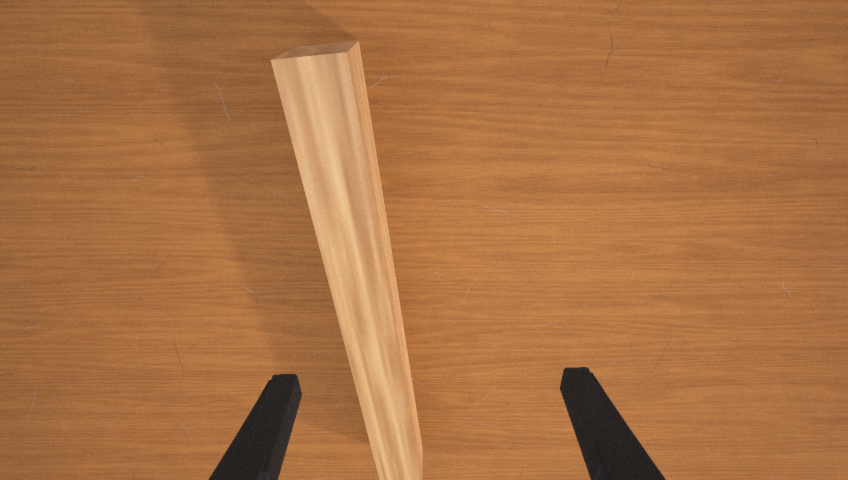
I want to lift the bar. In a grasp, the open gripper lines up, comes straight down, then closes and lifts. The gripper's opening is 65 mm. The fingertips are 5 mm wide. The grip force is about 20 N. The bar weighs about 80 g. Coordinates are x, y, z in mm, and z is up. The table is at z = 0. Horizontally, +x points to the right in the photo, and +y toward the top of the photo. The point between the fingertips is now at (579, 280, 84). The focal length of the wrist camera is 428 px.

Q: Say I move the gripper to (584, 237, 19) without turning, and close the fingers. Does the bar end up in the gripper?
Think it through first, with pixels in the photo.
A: Open fingertips: (363, 329) and (513, 325)
Their height above the table: 19 mm
Way in: a finger hits the bar at (357, 336).
Answer: No

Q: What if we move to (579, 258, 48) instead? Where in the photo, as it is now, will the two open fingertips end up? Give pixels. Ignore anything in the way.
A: (334, 342) and (521, 338)

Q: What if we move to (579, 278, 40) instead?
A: (331, 283) and (524, 278)

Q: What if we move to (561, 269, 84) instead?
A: (240, 412) and (487, 406)

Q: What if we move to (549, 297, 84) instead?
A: (157, 332) and (442, 325)
